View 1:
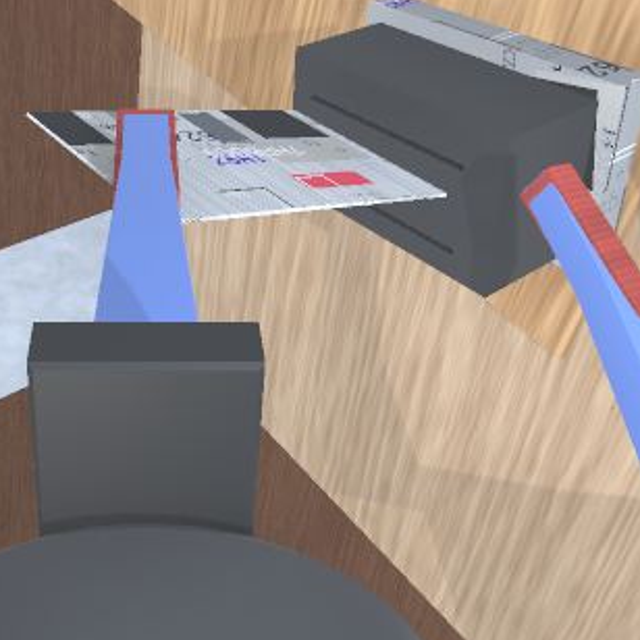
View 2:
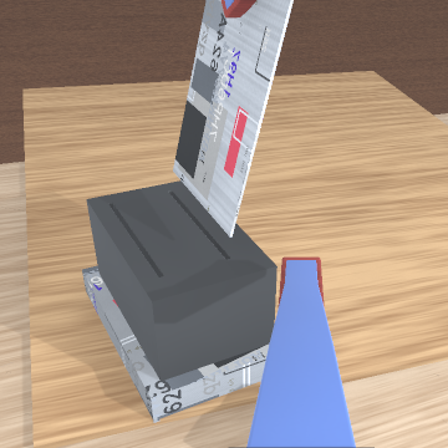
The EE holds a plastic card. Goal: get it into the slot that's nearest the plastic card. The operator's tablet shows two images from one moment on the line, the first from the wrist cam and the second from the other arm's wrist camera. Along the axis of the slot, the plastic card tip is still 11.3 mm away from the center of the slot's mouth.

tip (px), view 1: (364, 149)
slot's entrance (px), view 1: (380, 129)
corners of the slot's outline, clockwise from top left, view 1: (311, 94), (461, 165), (461, 171), (311, 99)
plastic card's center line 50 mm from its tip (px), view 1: (219, 156)
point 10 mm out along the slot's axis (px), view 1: (354, 139)
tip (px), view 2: (199, 201)
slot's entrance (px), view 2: (197, 222)
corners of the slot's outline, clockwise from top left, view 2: (168, 192), (172, 191), (229, 257), (225, 258)
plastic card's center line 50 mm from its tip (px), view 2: (231, 60)
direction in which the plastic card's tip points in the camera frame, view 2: [-0.28, 0.83, 0.47]
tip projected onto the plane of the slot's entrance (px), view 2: (201, 228)
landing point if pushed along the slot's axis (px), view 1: (394, 137)

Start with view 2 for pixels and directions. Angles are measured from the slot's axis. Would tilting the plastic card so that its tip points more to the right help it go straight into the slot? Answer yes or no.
yes

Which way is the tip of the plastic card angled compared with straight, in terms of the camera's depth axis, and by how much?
Toward the camera, 6°

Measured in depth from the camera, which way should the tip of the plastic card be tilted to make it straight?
Away from the camera

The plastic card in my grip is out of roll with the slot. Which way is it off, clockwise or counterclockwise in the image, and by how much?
Clockwise, by 2°.

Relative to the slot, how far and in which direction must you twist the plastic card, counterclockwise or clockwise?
Twist it 2° counterclockwise.

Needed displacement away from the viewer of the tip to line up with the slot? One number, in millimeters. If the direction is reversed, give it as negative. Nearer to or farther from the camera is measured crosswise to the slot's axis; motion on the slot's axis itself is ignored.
4.7

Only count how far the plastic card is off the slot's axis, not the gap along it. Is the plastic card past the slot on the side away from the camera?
No
